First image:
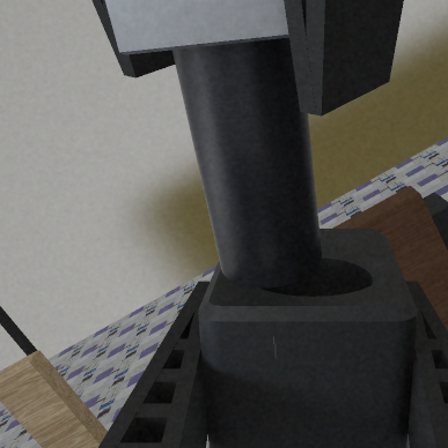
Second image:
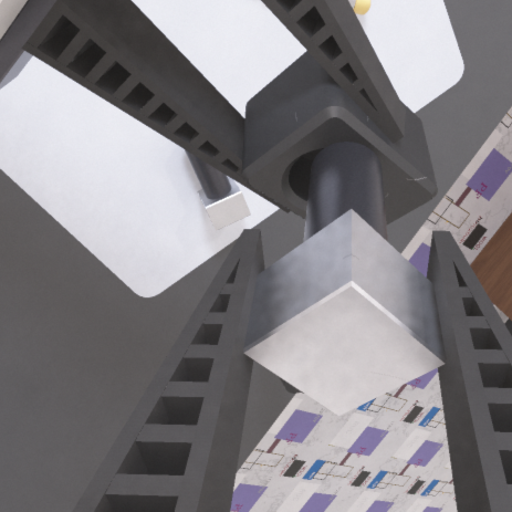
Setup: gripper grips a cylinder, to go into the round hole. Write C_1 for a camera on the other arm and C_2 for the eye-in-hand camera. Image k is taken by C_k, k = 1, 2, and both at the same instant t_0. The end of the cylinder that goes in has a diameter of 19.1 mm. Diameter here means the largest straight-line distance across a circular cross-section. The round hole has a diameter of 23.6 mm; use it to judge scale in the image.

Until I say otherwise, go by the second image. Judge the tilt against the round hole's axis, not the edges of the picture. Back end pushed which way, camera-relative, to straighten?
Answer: Away from the camera.
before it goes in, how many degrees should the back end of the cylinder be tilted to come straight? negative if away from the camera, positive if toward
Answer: -14°
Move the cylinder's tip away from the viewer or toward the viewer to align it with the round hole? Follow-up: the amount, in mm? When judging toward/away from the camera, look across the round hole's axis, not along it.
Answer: away, 6.6 mm
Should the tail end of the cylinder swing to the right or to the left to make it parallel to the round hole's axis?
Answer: right
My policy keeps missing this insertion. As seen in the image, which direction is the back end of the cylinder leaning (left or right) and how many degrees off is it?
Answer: Left, 4 degrees
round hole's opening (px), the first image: [312, 268]
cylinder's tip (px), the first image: [271, 258]
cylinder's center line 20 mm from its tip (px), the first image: [255, 159]
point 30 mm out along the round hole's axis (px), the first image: [312, 107]
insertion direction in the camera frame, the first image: [0.00, 0.92, 0.39]
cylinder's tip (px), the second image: [346, 173]
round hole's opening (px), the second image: [330, 183]
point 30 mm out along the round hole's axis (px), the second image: [337, 272]
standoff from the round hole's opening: 2.9 mm
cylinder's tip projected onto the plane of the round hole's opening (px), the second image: [345, 165]
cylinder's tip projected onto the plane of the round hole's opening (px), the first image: [271, 272]
